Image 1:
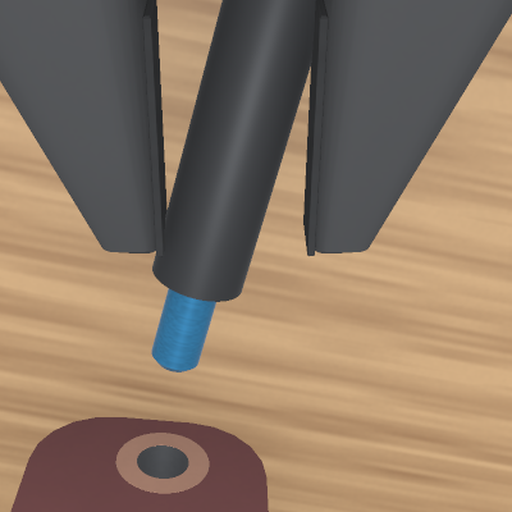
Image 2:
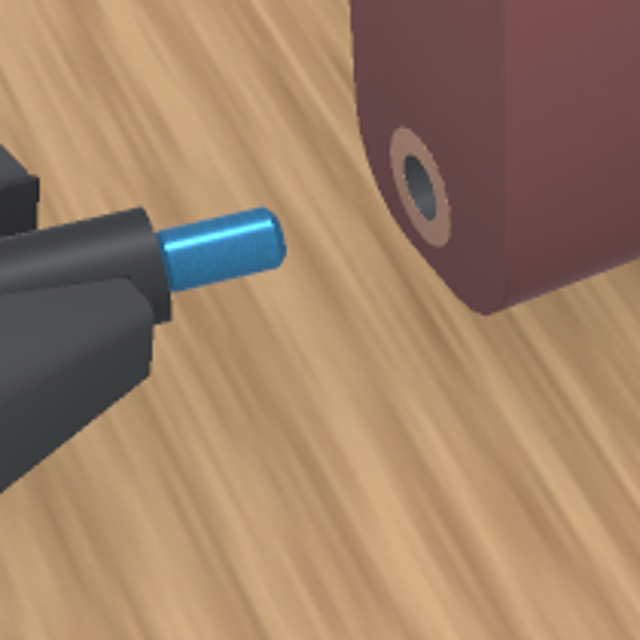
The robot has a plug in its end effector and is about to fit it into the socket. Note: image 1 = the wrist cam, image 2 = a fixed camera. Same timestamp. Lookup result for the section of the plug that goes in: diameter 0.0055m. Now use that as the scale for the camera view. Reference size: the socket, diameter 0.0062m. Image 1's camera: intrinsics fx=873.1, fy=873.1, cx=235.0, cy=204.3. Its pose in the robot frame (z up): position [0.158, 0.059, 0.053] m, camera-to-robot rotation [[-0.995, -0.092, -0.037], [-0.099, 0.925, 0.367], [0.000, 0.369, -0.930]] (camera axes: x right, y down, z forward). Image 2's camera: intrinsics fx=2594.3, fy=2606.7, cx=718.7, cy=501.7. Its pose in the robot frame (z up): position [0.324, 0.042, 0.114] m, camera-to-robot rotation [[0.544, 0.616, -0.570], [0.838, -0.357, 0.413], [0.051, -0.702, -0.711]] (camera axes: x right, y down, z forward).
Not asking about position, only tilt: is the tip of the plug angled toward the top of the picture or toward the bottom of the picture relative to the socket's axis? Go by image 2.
Down
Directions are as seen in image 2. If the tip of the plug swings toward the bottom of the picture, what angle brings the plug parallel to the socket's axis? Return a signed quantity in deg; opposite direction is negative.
-6
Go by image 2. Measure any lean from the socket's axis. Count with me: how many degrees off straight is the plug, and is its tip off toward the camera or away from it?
8 degrees, toward the camera.
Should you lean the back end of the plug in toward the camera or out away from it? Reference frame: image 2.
toward
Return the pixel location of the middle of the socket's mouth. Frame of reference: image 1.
(162, 461)
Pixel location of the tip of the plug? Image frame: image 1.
(173, 362)
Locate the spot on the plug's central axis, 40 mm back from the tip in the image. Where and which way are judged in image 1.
(271, 18)
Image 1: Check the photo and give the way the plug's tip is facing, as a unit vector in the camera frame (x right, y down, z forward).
[-0.26, 0.90, 0.35]
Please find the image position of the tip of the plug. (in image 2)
(279, 235)
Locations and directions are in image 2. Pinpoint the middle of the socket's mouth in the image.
(420, 187)
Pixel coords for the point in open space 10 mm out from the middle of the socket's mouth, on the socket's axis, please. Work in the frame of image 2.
(319, 222)
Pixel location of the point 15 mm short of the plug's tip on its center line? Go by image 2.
(109, 275)
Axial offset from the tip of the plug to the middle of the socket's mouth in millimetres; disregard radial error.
14 mm
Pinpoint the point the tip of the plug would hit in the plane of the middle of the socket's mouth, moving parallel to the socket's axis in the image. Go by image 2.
(419, 186)
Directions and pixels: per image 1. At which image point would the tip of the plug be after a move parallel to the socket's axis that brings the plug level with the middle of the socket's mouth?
(165, 461)
